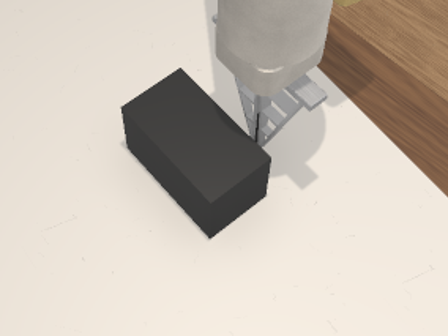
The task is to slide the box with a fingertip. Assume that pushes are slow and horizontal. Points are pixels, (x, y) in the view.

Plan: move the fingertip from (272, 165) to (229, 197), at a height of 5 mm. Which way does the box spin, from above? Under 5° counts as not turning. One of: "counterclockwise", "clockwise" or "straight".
clockwise
